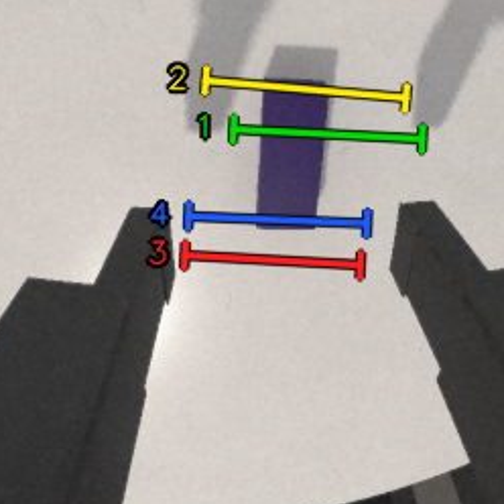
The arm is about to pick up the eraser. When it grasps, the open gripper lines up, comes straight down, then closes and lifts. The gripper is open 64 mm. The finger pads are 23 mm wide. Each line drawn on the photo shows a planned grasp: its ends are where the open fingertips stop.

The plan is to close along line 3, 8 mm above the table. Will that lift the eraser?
No
